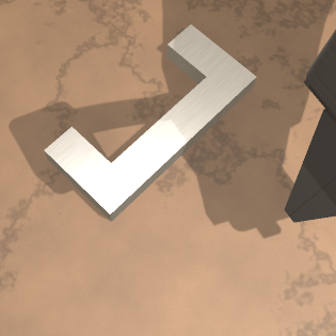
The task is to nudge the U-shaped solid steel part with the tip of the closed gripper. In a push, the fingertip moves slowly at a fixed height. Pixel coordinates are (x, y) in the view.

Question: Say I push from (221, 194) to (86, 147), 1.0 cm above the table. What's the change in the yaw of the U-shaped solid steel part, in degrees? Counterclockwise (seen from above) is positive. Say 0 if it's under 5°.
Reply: -31
